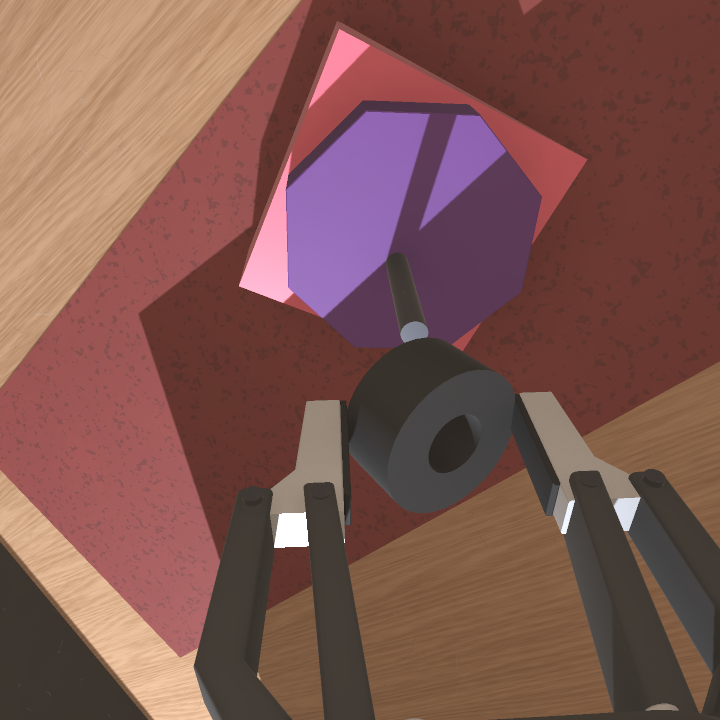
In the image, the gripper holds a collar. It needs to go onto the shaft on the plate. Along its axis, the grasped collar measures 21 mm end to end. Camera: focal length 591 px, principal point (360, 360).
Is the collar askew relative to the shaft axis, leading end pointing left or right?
Left
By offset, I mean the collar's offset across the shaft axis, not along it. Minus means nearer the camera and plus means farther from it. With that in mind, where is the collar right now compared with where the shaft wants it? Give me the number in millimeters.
+2 mm
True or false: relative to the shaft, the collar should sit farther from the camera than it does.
False
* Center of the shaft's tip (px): (414, 333)
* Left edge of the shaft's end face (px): (400, 336)
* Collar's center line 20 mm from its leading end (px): (452, 441)
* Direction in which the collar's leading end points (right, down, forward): [-0.53, -0.42, 0.74]
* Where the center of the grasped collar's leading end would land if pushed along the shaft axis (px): (396, 342)
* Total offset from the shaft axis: 7 mm
